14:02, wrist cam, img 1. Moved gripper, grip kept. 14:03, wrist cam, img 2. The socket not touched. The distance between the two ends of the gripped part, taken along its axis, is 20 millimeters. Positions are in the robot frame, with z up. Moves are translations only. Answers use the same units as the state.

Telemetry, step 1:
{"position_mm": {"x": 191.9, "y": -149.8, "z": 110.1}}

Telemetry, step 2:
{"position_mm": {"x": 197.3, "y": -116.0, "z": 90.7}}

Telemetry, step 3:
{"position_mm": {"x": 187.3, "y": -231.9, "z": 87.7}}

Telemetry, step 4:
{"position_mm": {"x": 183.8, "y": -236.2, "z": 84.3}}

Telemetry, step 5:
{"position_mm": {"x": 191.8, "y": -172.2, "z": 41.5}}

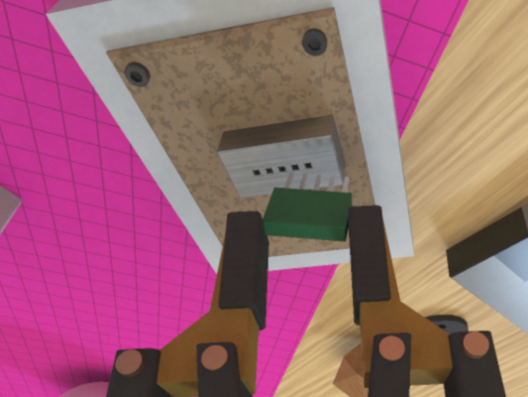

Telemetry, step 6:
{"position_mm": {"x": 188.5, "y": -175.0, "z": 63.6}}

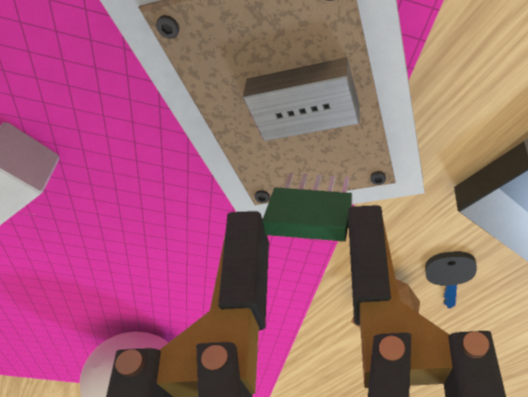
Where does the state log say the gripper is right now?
{"x": 188.5, "y": -175.0, "z": 63.6}
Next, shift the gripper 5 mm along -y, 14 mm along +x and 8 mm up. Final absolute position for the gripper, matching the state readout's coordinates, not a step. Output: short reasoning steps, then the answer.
Now at {"x": 188.5, "y": -175.0, "z": 63.6}
Move by {"x": 14.0, "y": -5.0, "z": 8.0}
x: 188.5 + 14.0 = 202.5
y: -175.0 - 5.0 = -180.0
z: 63.6 + 8.0 = 71.6
Final answer: {"x": 202.5, "y": -180.0, "z": 71.6}
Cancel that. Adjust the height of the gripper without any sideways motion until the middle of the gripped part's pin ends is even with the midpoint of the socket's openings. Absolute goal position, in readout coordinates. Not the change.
{"x": 188.5, "y": -175.0, "z": 36.5}
